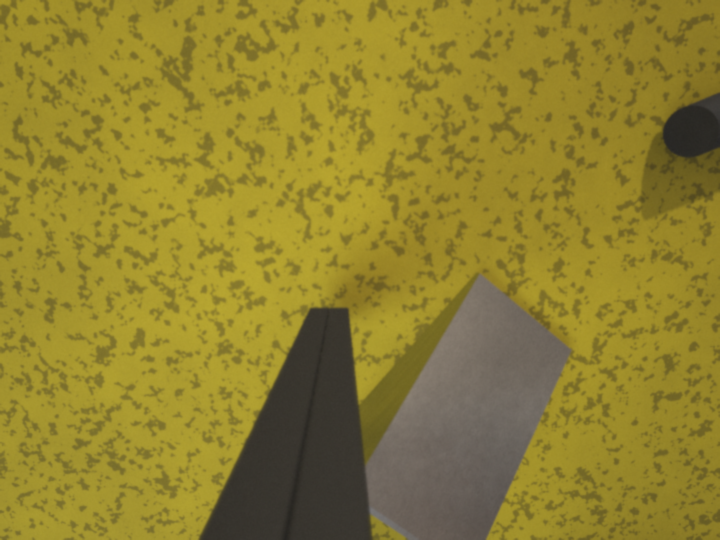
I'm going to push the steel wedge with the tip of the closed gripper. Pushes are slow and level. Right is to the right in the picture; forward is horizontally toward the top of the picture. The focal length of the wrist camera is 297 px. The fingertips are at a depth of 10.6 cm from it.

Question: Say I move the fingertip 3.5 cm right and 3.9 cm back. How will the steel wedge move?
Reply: It slides, and turns counterclockwise by about 30° (seen from above).

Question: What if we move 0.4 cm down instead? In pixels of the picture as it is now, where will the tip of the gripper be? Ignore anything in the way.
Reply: [331, 316]

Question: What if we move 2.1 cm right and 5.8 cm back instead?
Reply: [387, 462]
